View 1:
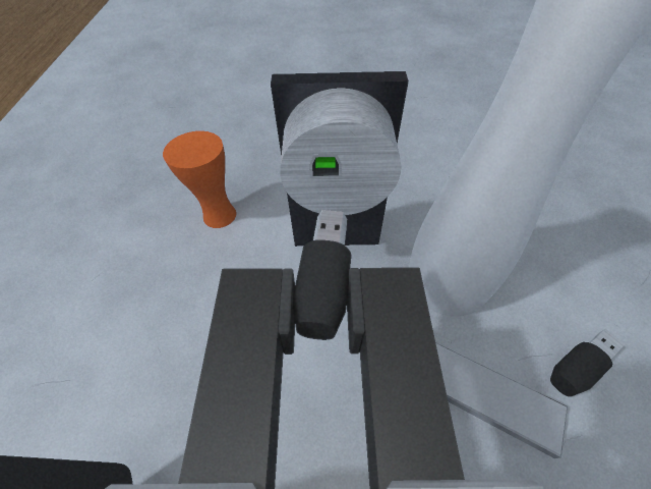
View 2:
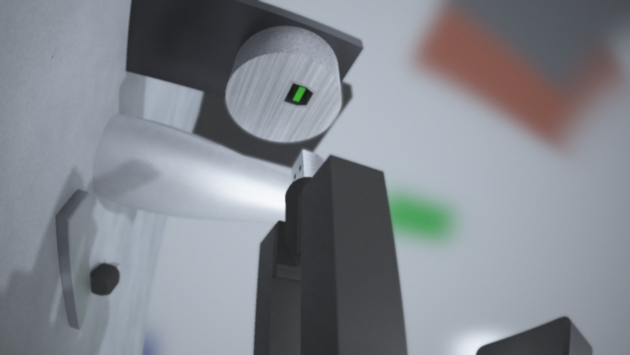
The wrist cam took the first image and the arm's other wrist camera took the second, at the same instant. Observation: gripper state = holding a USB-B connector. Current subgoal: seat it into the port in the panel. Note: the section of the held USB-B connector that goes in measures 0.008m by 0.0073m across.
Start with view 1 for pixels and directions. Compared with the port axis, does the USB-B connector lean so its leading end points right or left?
Right
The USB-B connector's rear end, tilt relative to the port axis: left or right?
Left
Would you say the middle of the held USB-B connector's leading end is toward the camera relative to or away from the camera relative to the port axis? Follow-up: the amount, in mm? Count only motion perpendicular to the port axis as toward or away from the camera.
Toward, 4.3 mm
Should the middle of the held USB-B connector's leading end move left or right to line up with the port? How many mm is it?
Left, 1.7 mm
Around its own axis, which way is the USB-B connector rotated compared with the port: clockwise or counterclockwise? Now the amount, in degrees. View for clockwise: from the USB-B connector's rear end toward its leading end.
Clockwise, 1°
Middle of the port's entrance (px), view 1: (325, 166)
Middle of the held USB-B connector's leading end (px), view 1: (332, 219)
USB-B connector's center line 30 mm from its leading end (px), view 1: (316, 322)
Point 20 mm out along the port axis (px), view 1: (326, 211)
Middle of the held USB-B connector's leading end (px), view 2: (308, 162)
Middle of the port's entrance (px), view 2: (299, 95)
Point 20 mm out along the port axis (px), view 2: (297, 137)
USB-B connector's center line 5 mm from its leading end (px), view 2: (309, 174)
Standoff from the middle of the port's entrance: 26.6 mm
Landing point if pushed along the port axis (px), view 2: (308, 103)
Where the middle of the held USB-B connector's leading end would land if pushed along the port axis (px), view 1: (330, 155)
